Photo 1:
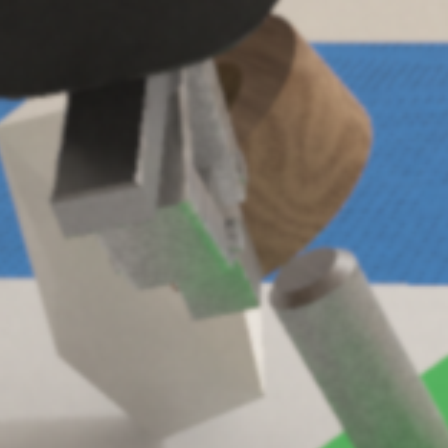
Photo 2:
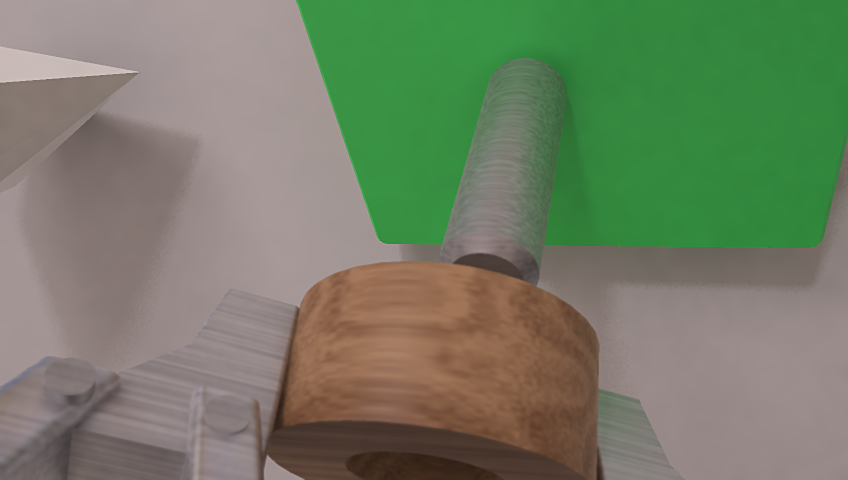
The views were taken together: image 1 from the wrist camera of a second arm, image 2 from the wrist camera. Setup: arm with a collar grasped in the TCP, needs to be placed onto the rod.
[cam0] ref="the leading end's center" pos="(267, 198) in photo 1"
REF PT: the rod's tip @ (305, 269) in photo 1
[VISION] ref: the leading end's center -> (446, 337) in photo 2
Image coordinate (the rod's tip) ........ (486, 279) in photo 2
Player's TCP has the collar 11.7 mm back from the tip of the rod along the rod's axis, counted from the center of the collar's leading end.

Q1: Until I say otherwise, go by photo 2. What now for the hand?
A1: Tilt the collar's tail end 5° left and 12° to the near side, pivoting on its leading end. Move the collar 3.5 mm right. Then push it straight on.
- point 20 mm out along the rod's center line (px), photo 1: (244, 161)
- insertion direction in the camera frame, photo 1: [0.39, 0.72, 0.58]
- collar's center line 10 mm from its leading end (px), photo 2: (436, 408)
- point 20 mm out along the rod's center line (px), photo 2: (460, 396)
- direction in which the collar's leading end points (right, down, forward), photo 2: [0.15, -0.84, 0.52]
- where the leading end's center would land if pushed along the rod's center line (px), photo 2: (462, 274)
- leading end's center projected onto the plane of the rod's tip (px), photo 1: (302, 259)

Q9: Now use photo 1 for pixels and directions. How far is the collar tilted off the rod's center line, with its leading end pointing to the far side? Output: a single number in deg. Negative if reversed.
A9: 4

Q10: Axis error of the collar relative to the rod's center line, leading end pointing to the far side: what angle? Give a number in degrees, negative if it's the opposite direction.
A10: 4
